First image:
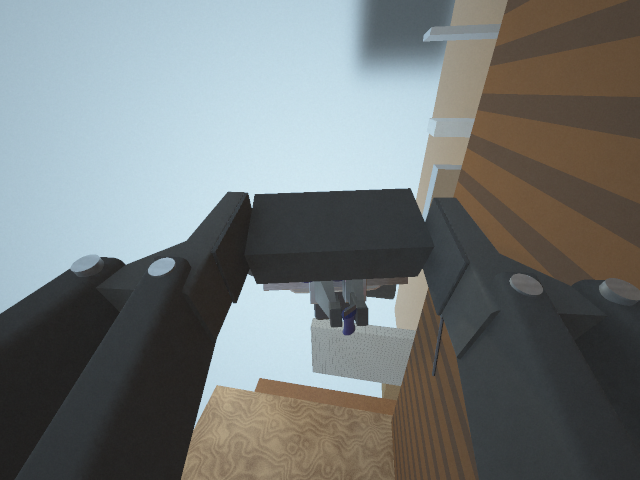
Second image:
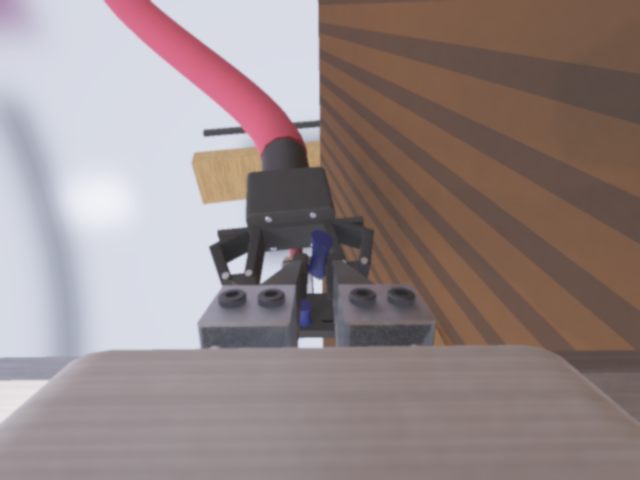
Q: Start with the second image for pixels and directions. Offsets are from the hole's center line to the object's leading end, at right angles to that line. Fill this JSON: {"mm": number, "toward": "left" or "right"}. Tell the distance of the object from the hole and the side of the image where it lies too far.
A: {"mm": 6.9, "toward": "left"}

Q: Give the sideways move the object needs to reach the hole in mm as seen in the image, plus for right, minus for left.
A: +6.9 mm

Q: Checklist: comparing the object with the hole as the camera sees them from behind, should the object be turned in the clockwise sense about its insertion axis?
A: No

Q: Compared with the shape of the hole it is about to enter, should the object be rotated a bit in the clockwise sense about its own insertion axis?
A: No

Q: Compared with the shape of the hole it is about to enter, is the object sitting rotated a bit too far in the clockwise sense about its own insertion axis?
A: Yes

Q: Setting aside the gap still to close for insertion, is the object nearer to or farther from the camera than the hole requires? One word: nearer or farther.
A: farther

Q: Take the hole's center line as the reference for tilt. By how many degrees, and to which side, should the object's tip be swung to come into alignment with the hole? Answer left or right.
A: 5 degrees, right

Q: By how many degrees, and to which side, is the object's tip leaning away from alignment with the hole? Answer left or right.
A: 5 degrees, left

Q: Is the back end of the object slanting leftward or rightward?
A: It slants rightward.
